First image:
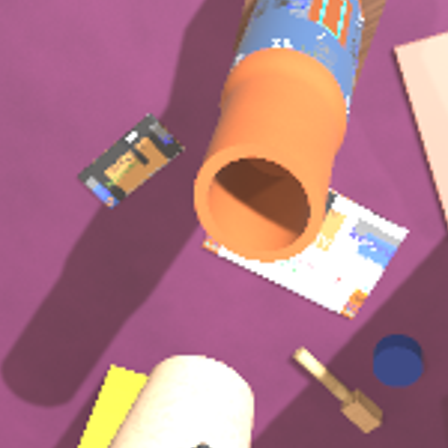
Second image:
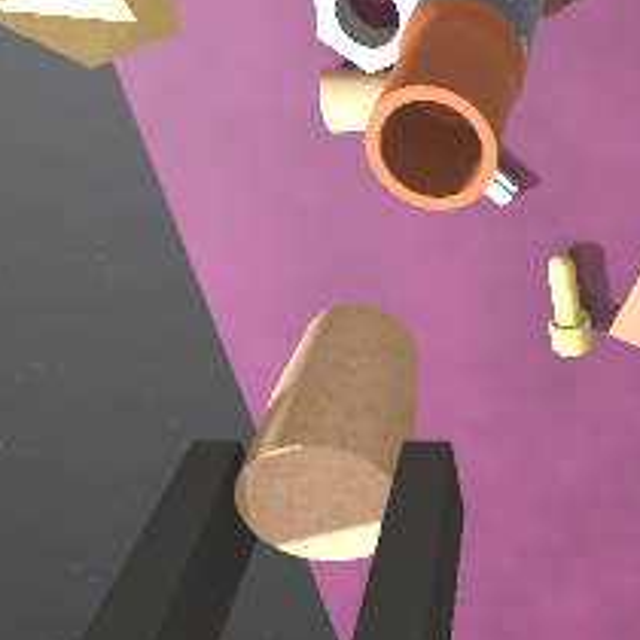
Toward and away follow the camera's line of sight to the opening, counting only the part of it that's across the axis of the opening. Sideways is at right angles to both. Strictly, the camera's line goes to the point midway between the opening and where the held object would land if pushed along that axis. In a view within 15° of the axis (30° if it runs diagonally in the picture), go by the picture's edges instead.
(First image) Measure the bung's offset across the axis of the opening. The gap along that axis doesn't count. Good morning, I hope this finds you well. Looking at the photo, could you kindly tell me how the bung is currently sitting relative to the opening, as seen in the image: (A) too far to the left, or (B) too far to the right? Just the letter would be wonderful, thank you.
A

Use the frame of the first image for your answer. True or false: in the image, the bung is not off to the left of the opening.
False

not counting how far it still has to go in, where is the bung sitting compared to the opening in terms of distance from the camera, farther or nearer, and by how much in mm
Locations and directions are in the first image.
nearer, 1.6 mm
